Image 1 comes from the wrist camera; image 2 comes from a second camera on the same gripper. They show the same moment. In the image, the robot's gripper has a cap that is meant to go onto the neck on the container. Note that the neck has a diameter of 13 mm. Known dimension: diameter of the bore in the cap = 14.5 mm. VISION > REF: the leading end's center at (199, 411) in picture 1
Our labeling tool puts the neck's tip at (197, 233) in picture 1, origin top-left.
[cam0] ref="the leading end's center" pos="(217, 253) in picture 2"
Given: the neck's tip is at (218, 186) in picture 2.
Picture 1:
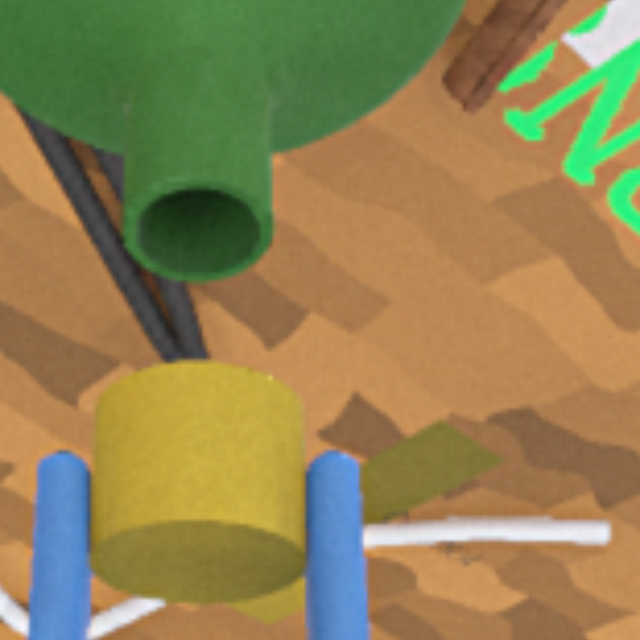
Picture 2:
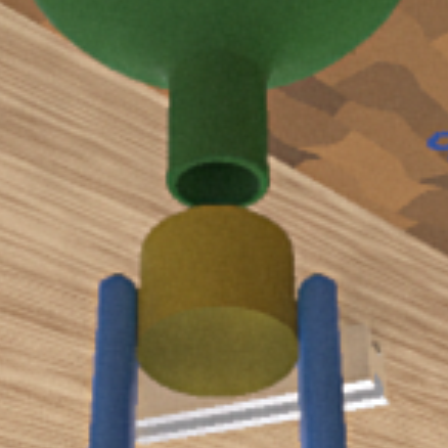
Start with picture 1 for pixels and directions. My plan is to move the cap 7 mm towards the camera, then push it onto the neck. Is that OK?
No. Tilt the cap's rear end 8.7° towards the camera, pivoting on its leading end. Then make that move, and guide it straight on.
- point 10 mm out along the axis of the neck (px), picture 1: (197, 323)
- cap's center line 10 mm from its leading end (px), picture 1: (198, 520)
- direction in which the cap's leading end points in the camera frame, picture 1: [0.01, -0.90, 0.44]
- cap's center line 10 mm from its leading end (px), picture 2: (217, 325)
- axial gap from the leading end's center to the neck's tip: 14 mm
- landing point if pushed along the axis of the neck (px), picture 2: (216, 154)
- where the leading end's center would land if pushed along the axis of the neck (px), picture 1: (199, 287)
